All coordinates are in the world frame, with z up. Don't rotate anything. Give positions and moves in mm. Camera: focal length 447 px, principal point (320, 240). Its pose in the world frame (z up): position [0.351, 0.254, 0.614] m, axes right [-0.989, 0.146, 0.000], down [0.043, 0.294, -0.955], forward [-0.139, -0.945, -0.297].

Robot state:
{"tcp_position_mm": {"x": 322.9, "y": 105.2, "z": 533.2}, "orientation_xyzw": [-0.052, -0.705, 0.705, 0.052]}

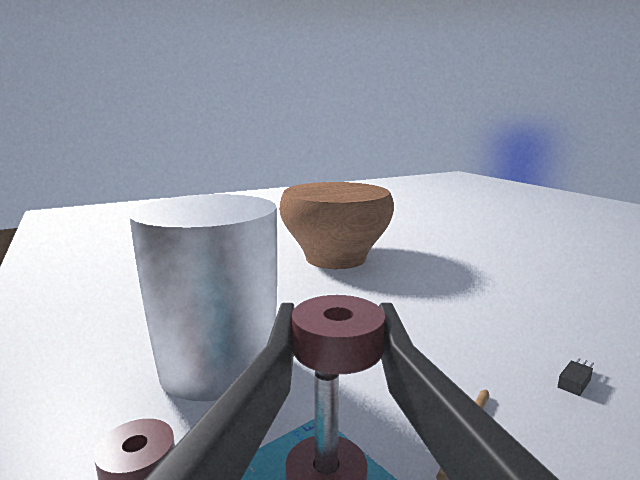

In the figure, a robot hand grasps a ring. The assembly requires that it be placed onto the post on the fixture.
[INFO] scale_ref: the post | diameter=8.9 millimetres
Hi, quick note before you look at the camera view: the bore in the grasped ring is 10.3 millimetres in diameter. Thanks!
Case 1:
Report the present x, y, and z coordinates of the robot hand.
{"x": 322.9, "y": 105.2, "z": 533.2}
